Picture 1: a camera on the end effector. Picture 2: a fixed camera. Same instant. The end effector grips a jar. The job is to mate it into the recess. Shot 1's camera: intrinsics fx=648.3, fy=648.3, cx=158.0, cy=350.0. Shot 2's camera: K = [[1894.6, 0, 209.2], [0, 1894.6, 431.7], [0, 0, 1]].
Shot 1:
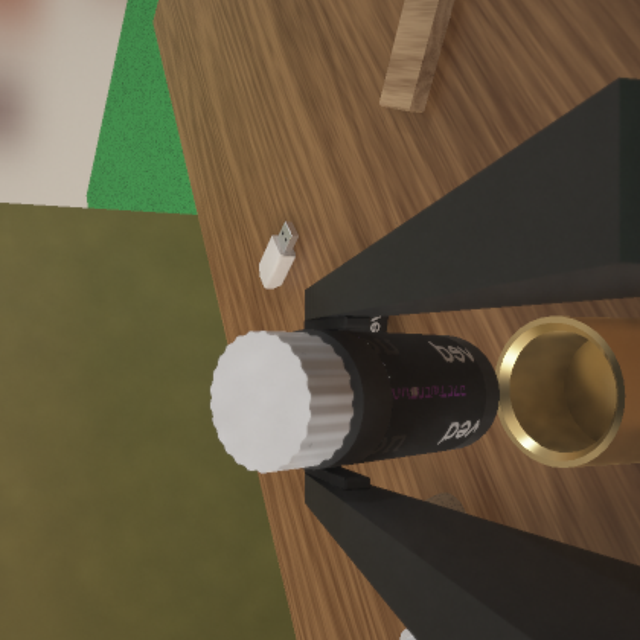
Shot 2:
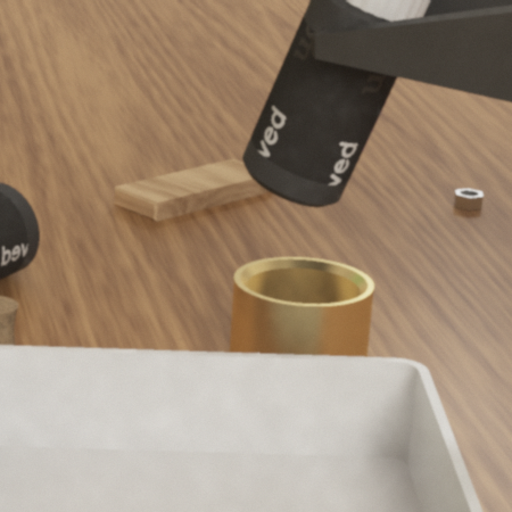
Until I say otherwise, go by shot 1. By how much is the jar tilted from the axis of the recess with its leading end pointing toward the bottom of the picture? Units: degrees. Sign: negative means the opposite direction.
-1

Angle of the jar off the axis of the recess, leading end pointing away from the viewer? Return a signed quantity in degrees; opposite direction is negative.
20

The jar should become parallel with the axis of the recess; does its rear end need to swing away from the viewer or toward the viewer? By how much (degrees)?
away, 20°

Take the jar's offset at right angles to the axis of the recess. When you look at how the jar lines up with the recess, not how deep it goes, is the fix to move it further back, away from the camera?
No

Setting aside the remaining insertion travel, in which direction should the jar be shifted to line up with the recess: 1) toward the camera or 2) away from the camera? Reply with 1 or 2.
1
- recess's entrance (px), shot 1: [552, 391]
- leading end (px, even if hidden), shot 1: [446, 392]
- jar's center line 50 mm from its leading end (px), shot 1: [316, 398]
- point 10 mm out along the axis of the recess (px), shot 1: [521, 392]
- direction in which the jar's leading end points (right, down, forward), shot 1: [0.81, 0.01, 0.59]
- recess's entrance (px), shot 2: [304, 280]
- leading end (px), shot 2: [288, 182]
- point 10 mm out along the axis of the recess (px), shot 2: [306, 246]
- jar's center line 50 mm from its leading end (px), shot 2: [363, 17]
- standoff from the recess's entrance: 27.3 mm
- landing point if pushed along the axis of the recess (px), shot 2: [281, 277]
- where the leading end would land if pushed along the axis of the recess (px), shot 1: [531, 390]
